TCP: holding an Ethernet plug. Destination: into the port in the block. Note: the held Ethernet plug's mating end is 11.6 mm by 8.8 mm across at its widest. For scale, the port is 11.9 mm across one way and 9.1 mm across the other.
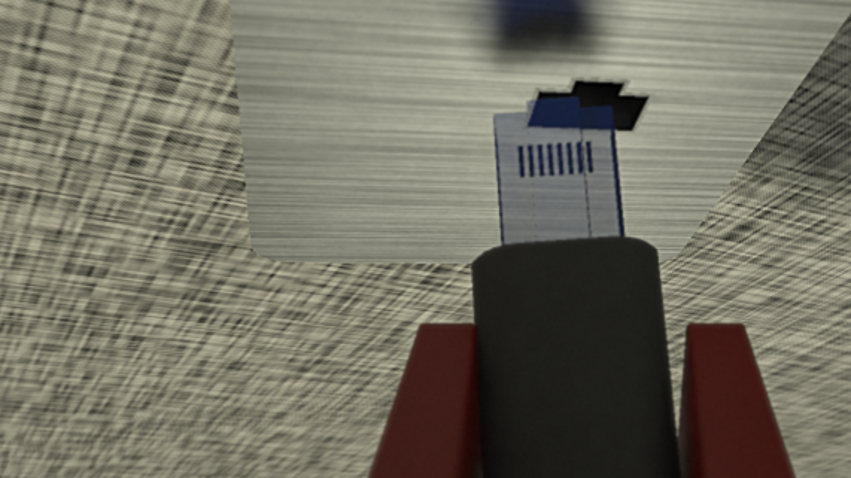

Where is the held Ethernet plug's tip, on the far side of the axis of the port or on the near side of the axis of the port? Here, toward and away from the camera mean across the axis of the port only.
near side
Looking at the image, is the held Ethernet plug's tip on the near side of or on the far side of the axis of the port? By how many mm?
near side, 6.2 mm
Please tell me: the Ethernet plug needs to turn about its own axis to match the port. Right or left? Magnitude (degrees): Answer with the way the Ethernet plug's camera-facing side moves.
right, 13°
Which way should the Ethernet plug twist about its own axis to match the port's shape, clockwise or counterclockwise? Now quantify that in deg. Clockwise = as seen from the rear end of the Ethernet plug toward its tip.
clockwise, 13°
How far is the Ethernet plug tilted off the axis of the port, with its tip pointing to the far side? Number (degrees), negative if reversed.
-4
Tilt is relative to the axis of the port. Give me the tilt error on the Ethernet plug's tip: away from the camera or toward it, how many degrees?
Toward the camera, 4°
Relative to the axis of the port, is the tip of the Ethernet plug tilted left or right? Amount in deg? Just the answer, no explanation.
right, 1°
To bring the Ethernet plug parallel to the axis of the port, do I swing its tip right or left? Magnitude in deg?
left, 1°
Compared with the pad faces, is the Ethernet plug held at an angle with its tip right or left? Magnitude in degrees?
left, 5°
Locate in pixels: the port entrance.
(587, 111)
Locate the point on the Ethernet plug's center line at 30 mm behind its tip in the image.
(576, 417)
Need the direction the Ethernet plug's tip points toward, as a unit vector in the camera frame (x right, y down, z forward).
[-0.08, -0.96, 0.27]
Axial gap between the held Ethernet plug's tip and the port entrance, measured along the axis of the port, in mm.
4.9 mm
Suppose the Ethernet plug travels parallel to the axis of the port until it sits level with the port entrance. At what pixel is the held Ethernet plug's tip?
(549, 82)
